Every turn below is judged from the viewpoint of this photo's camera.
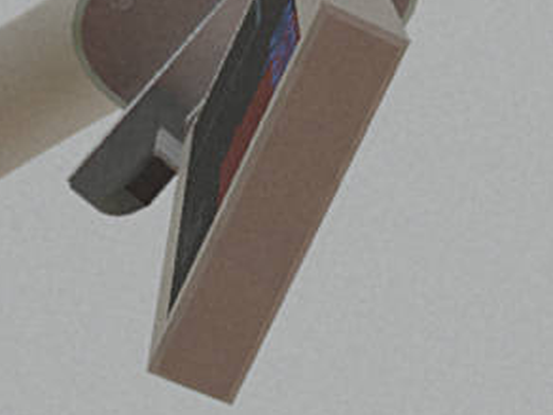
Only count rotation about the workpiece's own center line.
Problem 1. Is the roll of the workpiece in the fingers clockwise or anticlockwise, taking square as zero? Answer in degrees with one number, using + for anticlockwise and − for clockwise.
16
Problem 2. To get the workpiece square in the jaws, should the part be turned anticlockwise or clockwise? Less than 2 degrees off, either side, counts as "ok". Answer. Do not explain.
clockwise
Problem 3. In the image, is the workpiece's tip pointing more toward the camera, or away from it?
toward
